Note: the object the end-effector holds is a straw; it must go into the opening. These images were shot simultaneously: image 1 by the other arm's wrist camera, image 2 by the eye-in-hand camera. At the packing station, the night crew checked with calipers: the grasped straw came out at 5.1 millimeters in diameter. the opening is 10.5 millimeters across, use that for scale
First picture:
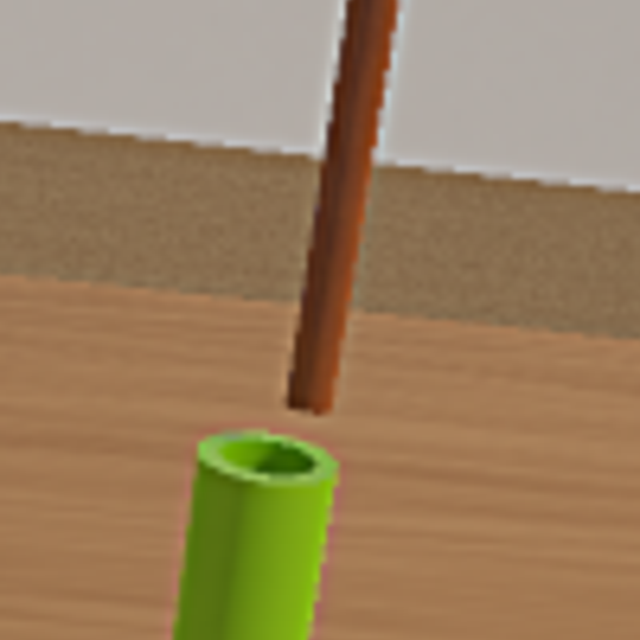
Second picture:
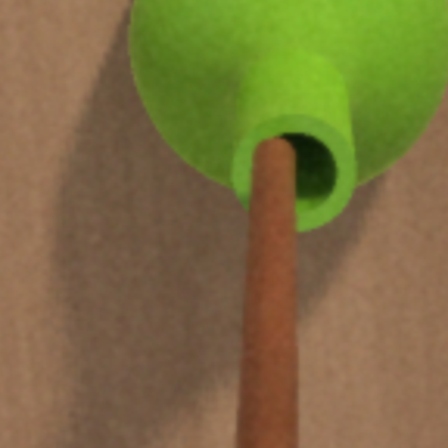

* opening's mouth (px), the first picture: [267, 457]
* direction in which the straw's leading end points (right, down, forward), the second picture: [0.03, -0.24, 0.97]
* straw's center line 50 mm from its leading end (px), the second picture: [269, 325]
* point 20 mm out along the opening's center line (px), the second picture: [295, 230]
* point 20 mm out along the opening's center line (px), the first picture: [295, 274]
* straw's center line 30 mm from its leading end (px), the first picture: [354, 122]
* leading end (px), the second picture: [273, 157]

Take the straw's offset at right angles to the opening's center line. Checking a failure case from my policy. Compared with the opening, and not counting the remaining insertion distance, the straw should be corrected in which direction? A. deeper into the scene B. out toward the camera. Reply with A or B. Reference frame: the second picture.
A
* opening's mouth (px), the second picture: [294, 173]
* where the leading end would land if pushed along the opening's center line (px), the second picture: [274, 143]
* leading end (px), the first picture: [308, 406]
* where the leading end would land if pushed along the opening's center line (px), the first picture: [301, 453]

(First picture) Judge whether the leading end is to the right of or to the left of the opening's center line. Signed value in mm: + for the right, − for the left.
3.5

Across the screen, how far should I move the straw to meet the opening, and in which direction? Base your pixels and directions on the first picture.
3.5 mm to the left
